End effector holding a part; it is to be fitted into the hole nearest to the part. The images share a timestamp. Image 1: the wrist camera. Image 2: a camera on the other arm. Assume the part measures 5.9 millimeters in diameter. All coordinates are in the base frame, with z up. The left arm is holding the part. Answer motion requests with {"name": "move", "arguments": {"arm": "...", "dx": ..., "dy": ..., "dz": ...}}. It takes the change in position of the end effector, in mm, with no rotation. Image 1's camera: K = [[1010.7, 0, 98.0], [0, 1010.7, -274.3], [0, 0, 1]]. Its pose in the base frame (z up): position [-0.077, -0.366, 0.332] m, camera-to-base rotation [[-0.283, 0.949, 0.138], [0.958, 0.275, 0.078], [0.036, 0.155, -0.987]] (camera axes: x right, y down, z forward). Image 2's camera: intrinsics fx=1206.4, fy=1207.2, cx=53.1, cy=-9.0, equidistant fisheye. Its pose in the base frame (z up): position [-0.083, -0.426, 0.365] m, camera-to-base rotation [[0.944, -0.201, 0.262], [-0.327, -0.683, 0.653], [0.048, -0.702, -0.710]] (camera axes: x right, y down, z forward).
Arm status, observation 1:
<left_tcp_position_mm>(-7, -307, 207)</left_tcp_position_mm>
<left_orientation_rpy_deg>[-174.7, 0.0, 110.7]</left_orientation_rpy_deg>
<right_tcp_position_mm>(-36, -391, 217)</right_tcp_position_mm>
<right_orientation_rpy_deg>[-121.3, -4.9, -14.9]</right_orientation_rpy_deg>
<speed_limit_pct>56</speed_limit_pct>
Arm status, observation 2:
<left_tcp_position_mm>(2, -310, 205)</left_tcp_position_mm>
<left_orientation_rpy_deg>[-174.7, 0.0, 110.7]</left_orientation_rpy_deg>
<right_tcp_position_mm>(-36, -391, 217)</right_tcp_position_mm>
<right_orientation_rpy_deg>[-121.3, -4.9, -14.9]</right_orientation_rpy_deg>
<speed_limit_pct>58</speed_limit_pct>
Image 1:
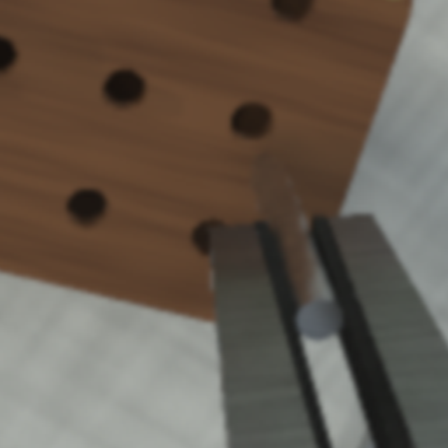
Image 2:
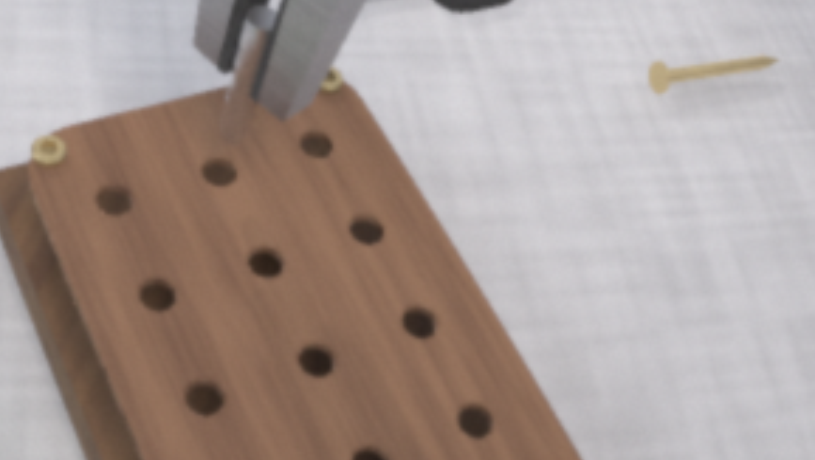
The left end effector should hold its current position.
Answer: {"name": "move", "arguments": {"arm": "left", "dx": 0, "dy": 0, "dz": 0}}
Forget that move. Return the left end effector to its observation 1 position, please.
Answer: {"name": "move", "arguments": {"arm": "left", "dx": -9, "dy": 3, "dz": 2}}
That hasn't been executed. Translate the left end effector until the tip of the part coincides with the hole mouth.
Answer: {"name": "move", "arguments": {"arm": "left", "dx": -1, "dy": -1, "dz": -9}}
